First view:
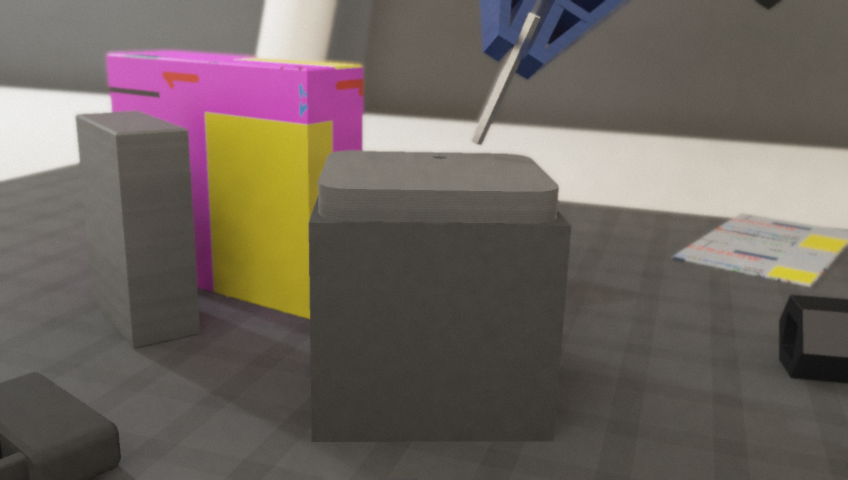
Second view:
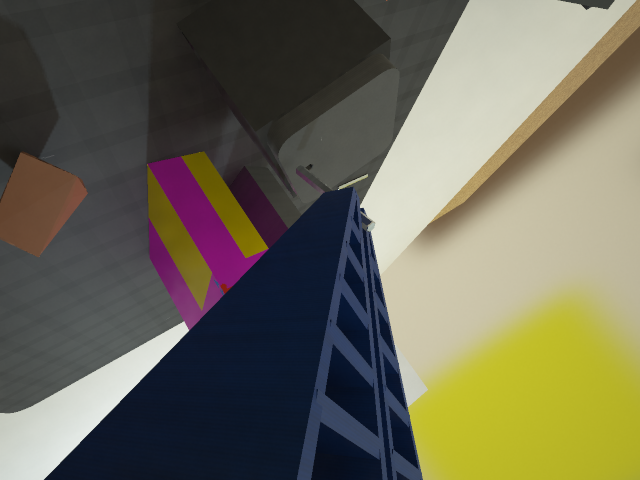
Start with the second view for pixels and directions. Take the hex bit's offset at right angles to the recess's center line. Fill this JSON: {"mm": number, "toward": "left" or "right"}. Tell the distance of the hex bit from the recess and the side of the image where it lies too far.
{"mm": 2.6, "toward": "left"}

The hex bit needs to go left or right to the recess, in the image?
Right

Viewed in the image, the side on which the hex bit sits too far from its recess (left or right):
Left

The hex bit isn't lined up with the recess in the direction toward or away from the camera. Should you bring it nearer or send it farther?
Farther

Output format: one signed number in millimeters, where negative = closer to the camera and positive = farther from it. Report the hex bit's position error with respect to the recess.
-9.3

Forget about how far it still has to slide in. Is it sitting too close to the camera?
Yes

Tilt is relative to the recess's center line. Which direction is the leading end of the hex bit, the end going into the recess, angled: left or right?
left

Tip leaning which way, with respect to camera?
Away from the camera.
